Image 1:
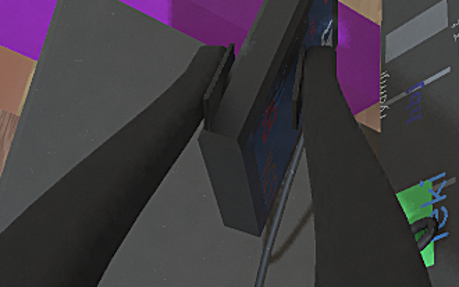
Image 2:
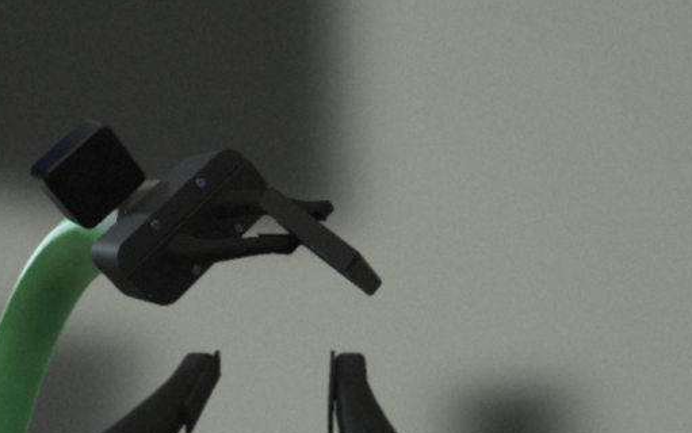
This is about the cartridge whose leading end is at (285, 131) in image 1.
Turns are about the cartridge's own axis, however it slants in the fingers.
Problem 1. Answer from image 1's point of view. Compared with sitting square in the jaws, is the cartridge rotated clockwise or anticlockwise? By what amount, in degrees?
clockwise, 18°

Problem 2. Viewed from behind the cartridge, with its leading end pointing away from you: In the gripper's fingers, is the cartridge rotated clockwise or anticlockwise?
clockwise

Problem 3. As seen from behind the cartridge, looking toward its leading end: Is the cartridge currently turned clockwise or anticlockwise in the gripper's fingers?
clockwise
